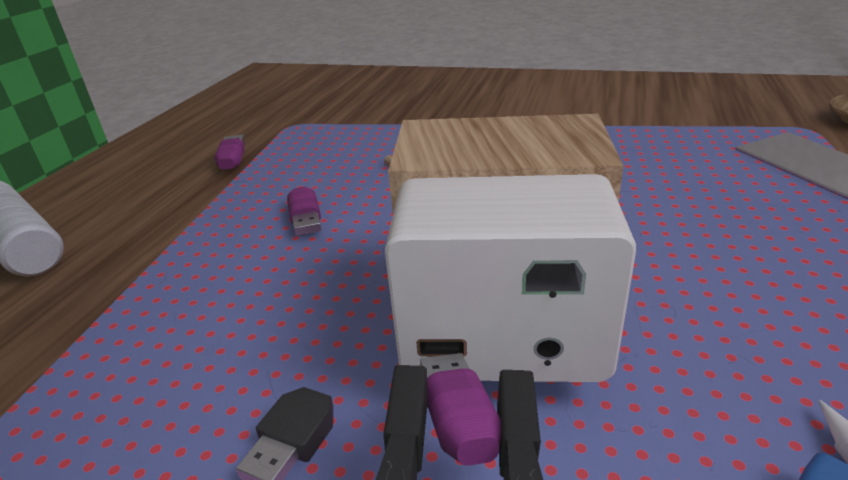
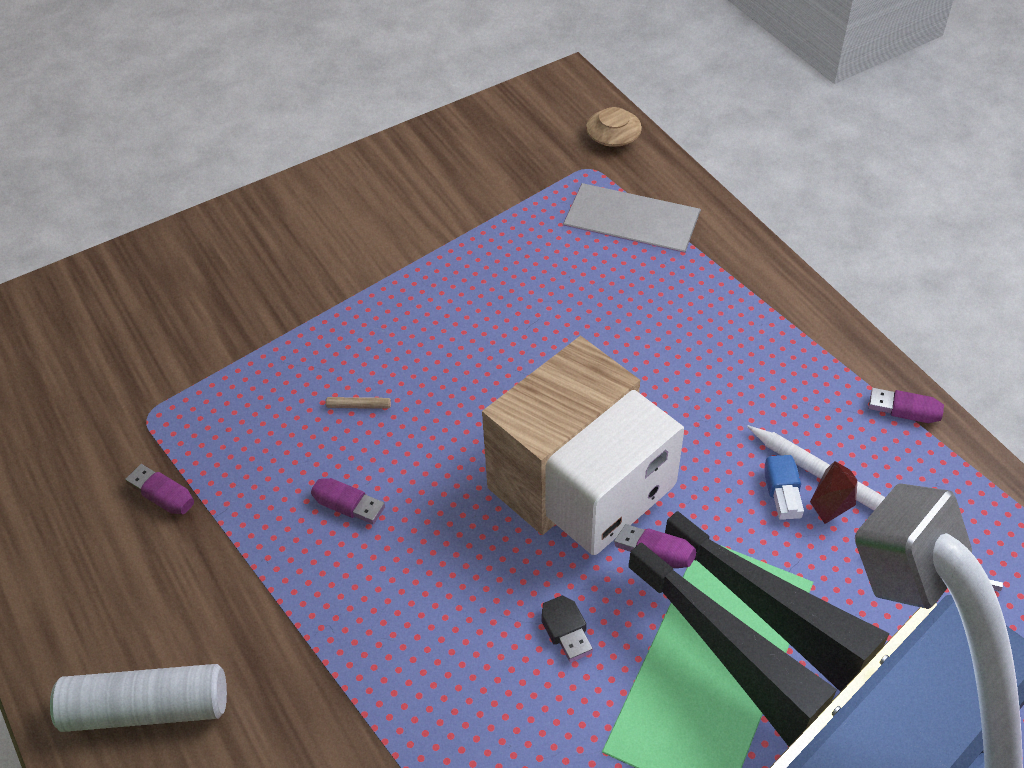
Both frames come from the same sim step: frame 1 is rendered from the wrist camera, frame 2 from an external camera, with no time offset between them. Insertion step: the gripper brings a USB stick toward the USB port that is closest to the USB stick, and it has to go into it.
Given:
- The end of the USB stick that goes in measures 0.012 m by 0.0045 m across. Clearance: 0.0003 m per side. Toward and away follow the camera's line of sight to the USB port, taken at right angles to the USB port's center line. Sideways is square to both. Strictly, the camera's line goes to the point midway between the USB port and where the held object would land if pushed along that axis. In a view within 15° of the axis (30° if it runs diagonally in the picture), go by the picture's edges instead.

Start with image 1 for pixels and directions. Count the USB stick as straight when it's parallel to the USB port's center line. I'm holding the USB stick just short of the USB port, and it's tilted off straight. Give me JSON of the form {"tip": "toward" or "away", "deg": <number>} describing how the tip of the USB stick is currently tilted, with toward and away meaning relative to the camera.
{"tip": "away", "deg": 16}

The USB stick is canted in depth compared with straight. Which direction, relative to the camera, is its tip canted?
Away from the camera

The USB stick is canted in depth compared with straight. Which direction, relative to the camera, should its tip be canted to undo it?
Toward the camera

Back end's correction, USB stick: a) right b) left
b

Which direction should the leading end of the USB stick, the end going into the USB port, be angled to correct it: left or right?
right

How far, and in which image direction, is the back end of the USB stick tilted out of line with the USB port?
14° to the right
